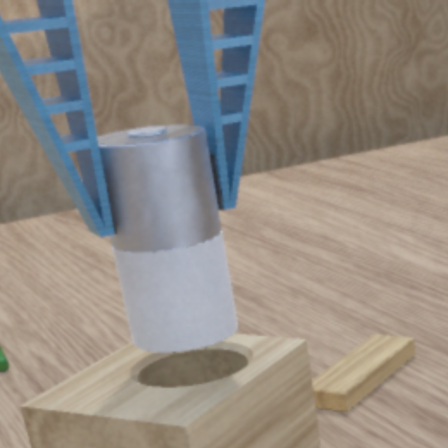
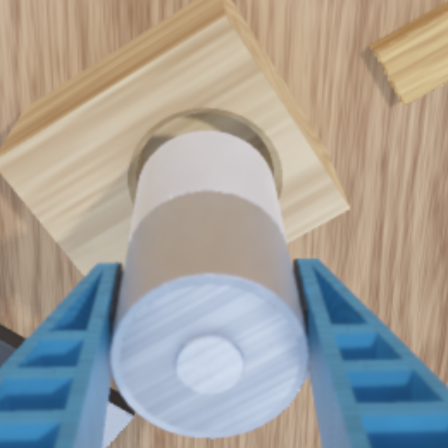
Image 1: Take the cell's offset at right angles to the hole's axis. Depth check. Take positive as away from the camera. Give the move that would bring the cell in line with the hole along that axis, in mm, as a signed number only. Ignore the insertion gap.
-1.1
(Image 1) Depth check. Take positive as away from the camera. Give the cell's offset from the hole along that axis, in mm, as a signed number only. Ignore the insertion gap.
+1.1
